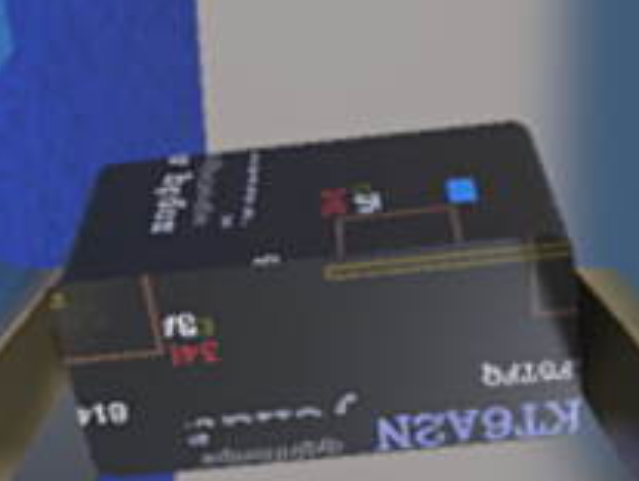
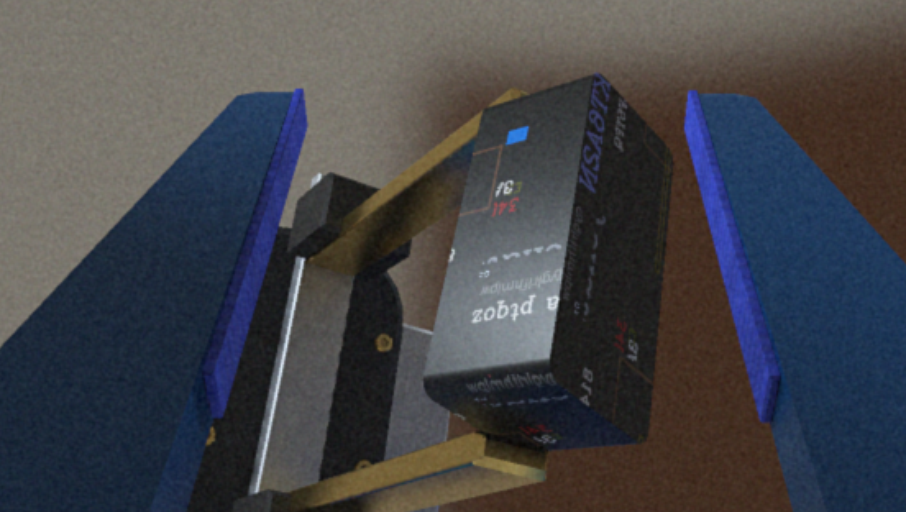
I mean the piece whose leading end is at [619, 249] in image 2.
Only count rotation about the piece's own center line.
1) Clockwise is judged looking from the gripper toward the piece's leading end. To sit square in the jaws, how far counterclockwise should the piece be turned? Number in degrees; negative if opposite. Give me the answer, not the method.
-7
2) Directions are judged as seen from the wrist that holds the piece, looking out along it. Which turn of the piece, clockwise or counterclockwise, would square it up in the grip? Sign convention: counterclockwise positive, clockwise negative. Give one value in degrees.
-7
